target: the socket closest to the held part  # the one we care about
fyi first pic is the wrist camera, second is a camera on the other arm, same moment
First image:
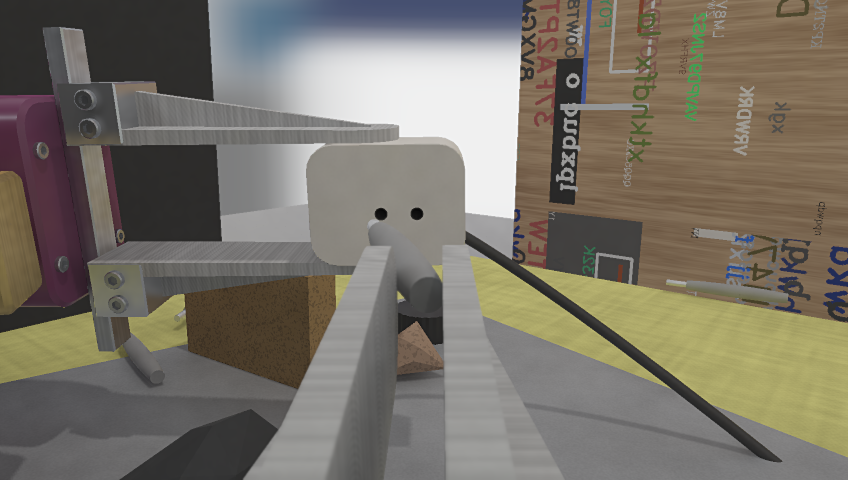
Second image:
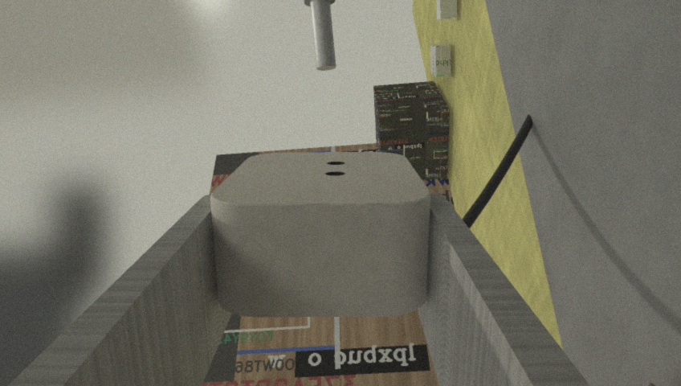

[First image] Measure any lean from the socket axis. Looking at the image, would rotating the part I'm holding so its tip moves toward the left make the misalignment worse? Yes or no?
Yes
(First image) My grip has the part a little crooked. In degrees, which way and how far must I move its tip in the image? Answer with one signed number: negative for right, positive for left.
-13°
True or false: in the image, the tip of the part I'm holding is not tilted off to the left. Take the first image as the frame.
False
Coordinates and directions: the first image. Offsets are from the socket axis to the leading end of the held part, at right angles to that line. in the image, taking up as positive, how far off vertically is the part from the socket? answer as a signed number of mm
+1.4 mm
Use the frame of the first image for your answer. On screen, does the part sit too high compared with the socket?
Yes
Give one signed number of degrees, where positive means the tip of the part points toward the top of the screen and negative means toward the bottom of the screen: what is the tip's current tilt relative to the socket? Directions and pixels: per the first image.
-5
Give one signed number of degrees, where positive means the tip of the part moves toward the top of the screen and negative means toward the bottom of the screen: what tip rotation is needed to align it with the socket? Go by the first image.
5
